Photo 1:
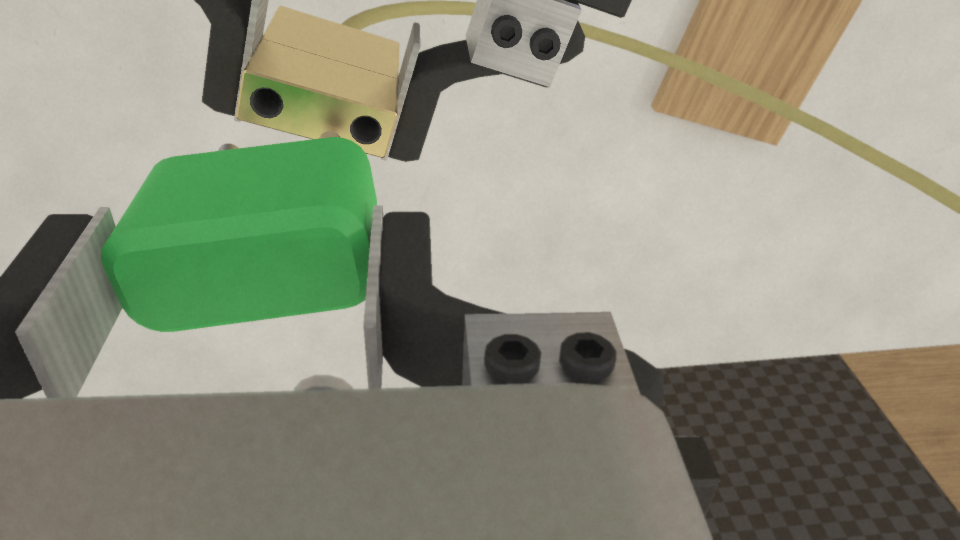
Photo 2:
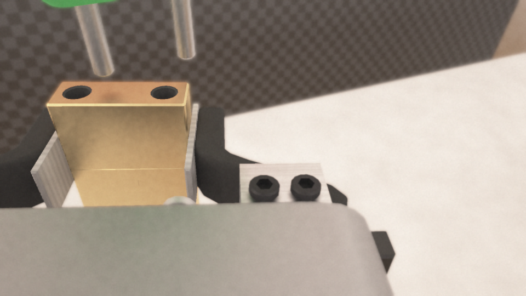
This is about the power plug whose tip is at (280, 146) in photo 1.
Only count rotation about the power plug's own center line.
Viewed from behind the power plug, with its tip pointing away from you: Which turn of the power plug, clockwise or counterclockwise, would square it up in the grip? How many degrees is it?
Clockwise, 7.0°

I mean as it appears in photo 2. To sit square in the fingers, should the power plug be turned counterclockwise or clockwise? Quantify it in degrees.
Clockwise, 7.0°

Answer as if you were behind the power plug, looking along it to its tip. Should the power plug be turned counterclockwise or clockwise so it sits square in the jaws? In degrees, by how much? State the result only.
Clockwise, 7.0°
